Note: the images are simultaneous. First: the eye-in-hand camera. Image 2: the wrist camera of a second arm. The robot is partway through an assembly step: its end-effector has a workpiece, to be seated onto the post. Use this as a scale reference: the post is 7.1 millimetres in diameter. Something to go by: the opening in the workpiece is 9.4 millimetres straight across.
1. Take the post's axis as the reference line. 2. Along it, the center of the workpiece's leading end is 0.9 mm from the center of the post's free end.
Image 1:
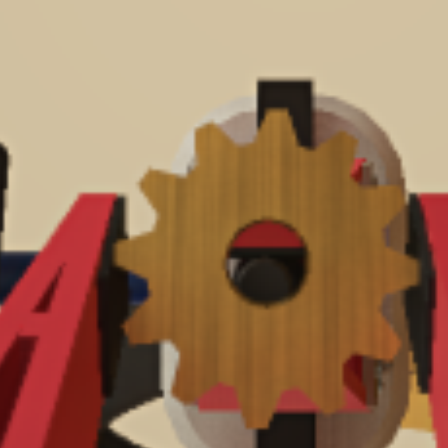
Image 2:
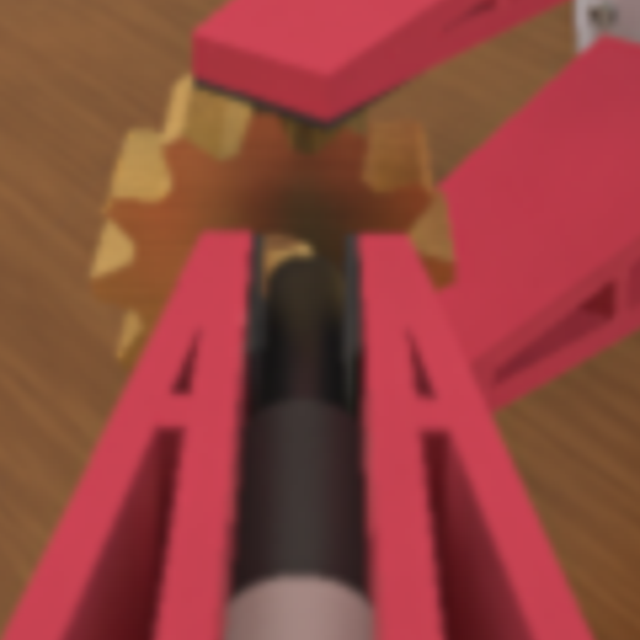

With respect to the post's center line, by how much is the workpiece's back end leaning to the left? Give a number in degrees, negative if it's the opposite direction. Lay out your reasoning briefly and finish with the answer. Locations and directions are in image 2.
Leading end at (273, 281)
10 mm back along its center line: (277, 226)
If it were straight, that would be at (276, 222)
The difference has a component of 0.7 px to the right
At about 10.2 px/mm, that's 0.7 / 10.2 = 0.1 mm
Its back end leans asin(0.1 / 10) = 1° that way, so its leading end points to the left
Answer: -1
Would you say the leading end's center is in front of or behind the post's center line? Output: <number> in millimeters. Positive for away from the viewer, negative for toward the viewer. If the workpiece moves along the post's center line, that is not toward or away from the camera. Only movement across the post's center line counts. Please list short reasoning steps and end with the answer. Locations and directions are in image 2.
Leading end at (273, 281), post at (304, 282)
Gap along the axis ≈ 0.9 mm
Pushed straight on, it lands at (273, 286)
Its miss has a component of 4.7 px away from the viewer
Scale that way ≈ 9.49 px/mm
Offset = 4.7 / 9.49 = 0.5 mm
Answer: 0.5
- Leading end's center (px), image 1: (267, 262)
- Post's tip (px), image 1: (263, 287)
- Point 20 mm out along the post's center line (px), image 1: (255, 290)
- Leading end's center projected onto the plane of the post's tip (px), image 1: (267, 262)
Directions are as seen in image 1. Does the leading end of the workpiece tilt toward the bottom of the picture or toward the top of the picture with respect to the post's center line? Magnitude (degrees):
0°
